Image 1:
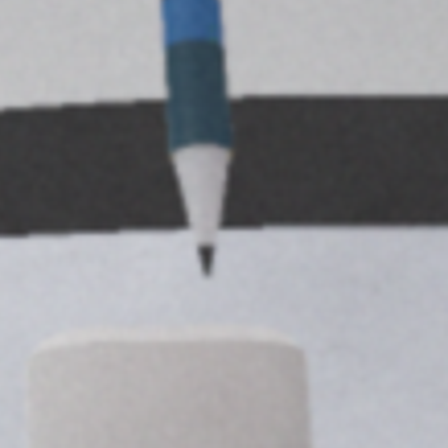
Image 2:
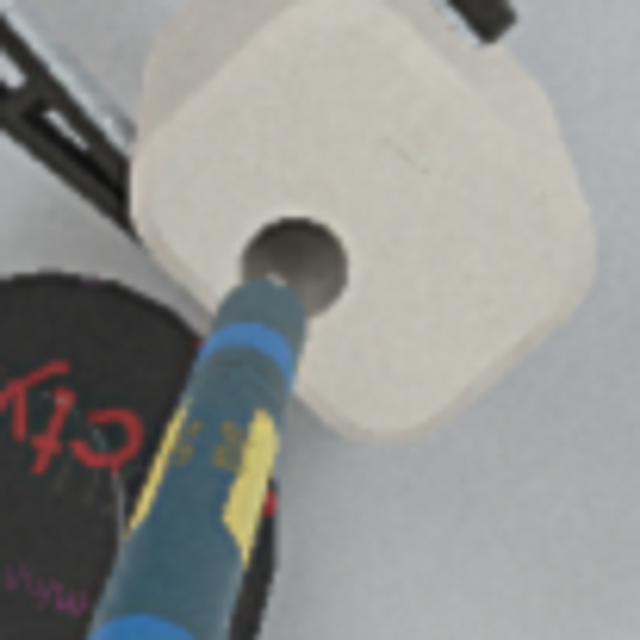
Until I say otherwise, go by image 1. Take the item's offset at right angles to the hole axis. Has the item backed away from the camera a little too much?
No

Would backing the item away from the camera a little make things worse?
No

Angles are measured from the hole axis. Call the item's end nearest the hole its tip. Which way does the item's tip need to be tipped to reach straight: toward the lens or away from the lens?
Toward the lens, by 7°.

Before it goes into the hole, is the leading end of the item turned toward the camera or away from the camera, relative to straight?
away

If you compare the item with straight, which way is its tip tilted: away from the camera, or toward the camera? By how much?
Away from the camera, 7 degrees

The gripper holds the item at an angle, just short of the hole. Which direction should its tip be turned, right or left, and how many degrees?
Right, 2 degrees
